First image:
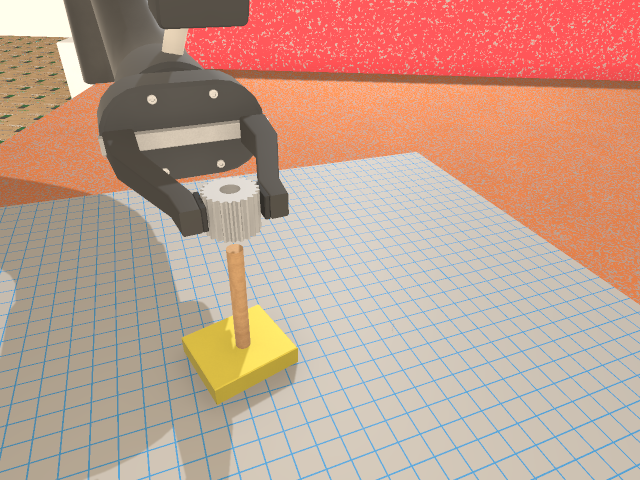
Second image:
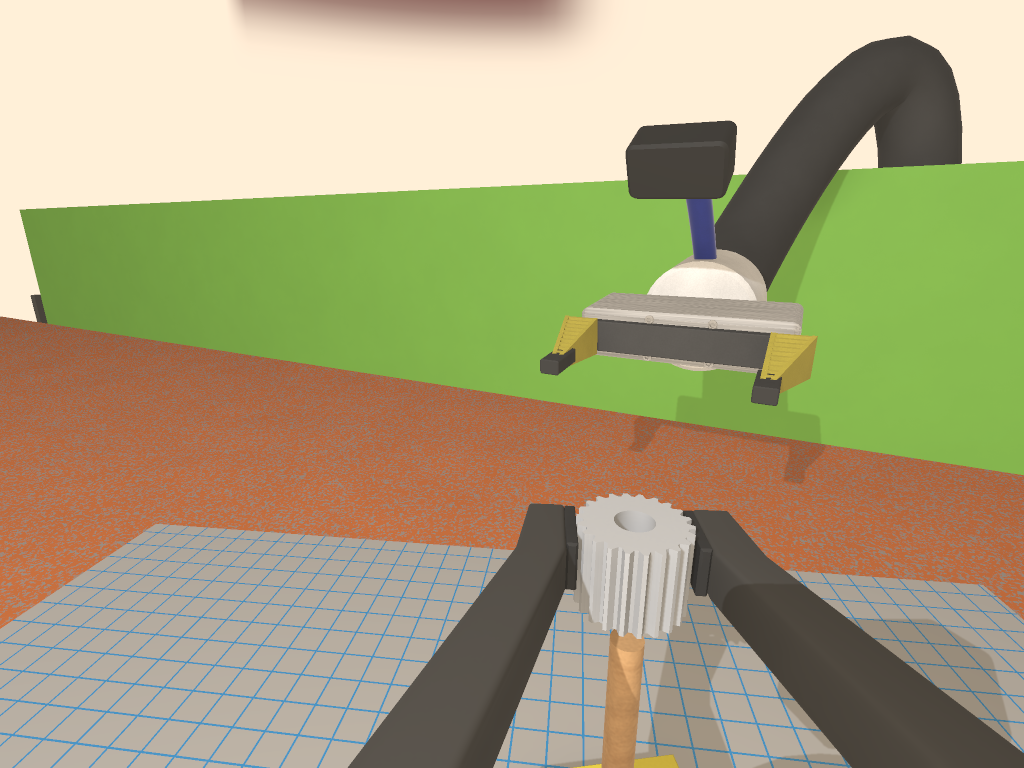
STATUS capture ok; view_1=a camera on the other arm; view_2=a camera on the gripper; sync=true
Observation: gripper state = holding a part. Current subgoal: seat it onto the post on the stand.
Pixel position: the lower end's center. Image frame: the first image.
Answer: (233, 227)
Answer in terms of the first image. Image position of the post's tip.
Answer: (234, 248)
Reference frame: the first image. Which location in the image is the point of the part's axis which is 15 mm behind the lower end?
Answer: (230, 197)
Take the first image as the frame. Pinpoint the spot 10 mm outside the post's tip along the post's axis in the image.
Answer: (232, 230)
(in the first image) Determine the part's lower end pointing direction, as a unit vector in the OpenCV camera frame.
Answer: [-0.03, 0.83, 0.55]
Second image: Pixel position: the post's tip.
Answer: (627, 639)
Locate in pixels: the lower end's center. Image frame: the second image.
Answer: (628, 597)
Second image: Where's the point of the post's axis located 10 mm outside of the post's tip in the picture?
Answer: (630, 602)
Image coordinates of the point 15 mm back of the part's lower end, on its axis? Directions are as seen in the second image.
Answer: (633, 538)
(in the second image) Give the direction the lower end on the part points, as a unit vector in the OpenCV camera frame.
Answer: [-0.01, 0.96, 0.28]
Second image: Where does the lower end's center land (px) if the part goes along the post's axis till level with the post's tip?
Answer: (625, 638)
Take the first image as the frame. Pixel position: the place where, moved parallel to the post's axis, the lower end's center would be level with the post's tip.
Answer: (235, 248)
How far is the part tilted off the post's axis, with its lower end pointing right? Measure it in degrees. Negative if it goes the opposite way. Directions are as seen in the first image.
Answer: 0
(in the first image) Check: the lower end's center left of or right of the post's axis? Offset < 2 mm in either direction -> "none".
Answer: none
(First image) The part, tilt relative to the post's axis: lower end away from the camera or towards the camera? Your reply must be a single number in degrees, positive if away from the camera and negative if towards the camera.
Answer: 0
